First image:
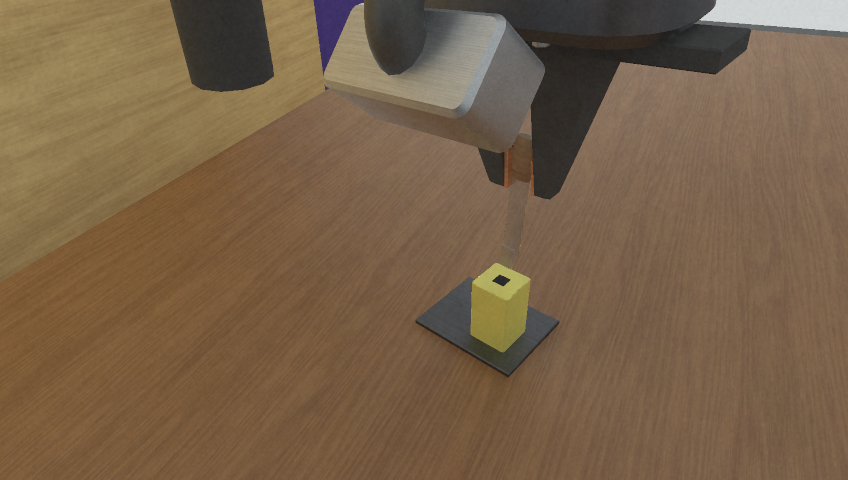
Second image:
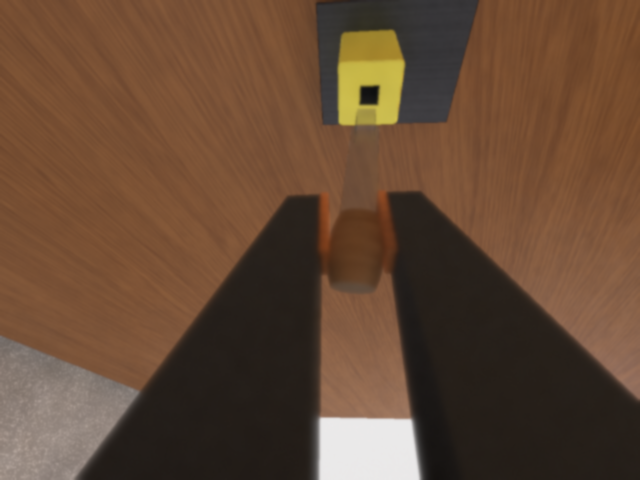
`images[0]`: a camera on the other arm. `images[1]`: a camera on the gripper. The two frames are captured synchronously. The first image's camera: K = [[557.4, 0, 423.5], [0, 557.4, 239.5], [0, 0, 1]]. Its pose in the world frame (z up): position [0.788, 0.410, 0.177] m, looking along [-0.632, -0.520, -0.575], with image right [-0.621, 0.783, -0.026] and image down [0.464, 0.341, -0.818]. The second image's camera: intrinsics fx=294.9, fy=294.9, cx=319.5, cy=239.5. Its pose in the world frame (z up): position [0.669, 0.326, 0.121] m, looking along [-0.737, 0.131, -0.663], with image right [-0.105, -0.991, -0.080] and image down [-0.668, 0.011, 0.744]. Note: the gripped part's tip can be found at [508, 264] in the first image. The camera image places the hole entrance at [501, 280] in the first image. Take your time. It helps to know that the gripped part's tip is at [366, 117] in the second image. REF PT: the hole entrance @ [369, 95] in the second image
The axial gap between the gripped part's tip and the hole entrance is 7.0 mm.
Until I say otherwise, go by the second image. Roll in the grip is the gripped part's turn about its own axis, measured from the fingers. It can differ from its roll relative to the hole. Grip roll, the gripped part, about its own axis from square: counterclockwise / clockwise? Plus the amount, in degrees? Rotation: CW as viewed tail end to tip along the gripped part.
0°
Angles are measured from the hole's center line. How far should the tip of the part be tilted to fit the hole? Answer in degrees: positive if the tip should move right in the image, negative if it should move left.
-3°
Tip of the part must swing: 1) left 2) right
1
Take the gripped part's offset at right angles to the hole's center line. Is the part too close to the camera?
No.
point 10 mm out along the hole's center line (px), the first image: [502, 260]
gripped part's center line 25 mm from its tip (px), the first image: [515, 213]
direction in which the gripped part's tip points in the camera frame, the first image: [-0.02, 0.79, 0.61]
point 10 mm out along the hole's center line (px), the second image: [370, 111]
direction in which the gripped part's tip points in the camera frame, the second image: [0.14, -0.74, 0.66]
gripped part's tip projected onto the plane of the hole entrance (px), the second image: [365, 106]
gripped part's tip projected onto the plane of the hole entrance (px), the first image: [507, 277]
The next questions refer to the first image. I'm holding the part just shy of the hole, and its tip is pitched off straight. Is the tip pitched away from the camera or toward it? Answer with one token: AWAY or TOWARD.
AWAY
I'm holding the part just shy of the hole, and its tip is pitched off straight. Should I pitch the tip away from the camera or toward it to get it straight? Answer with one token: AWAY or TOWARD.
TOWARD
